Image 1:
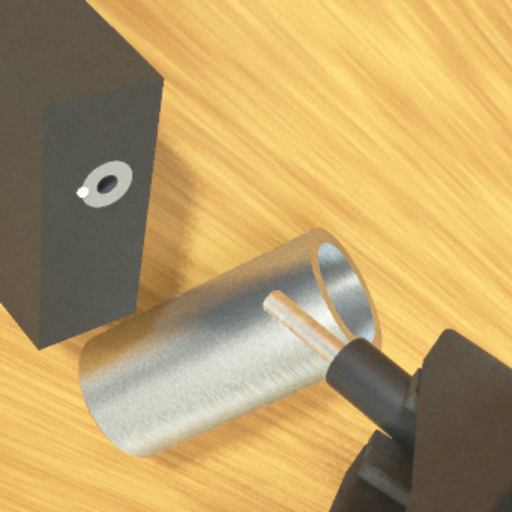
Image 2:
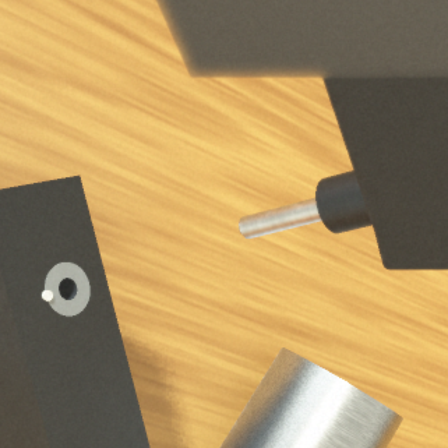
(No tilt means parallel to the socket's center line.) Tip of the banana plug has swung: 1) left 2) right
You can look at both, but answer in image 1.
1

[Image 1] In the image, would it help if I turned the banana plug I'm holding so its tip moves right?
Yes

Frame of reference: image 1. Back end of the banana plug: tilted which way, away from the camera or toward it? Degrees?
Toward the camera, 2°

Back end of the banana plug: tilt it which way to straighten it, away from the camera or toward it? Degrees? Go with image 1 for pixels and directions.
Away from the camera, 2°

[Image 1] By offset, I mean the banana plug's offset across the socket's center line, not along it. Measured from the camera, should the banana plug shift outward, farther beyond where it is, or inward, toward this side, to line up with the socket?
Outward

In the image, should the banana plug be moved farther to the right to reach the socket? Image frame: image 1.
No
